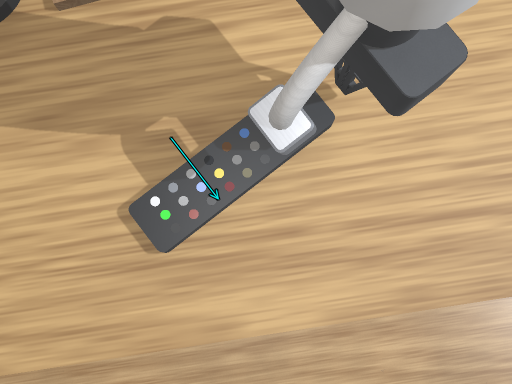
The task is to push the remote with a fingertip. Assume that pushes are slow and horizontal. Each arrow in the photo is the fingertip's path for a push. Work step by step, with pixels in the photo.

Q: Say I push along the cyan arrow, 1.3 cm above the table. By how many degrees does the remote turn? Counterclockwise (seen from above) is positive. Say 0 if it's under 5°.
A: Center of mass: (232, 164)
Path: (171, 138) to (218, 198)
Looking along the push, its line passes 2.4 cm right of the center of mass.
Pushing on the right turns it counterclockwise.
Answer: 26
